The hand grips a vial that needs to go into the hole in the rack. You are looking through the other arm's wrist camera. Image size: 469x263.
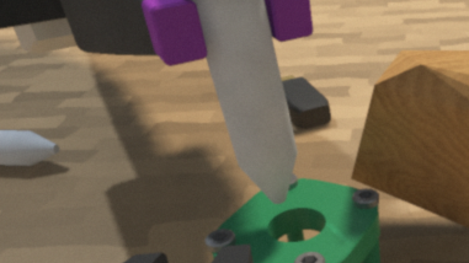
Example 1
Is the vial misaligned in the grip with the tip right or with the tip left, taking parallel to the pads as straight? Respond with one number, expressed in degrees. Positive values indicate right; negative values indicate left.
4

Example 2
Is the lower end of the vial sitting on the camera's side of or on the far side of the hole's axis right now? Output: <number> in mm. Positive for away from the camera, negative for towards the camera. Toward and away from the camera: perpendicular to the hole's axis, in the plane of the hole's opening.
2.2

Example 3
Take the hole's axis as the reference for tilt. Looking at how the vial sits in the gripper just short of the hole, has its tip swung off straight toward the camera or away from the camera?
Its tip has swung 2° away from the camera.

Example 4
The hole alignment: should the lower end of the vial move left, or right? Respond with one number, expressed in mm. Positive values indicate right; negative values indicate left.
3.1

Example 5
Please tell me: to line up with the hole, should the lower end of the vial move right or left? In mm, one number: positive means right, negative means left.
3.1

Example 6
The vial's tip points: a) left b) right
b

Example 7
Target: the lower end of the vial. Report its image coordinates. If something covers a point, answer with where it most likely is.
(279, 199)

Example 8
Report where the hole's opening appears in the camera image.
(296, 224)

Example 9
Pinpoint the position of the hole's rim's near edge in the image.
(300, 241)

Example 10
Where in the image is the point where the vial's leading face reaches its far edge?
(278, 196)

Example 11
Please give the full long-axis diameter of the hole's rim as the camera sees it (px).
59 px

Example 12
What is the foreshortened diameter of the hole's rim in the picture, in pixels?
33 px

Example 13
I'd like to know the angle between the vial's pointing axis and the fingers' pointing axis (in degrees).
91 degrees

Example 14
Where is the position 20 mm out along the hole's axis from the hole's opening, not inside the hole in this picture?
(283, 152)

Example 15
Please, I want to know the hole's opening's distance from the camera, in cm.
13.6 cm

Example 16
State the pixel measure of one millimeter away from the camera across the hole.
2.3

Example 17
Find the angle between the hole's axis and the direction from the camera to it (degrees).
55 degrees

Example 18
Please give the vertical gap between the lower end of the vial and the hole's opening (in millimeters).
6.4 mm

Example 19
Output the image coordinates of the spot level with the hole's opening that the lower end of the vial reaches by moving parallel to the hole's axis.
(283, 221)
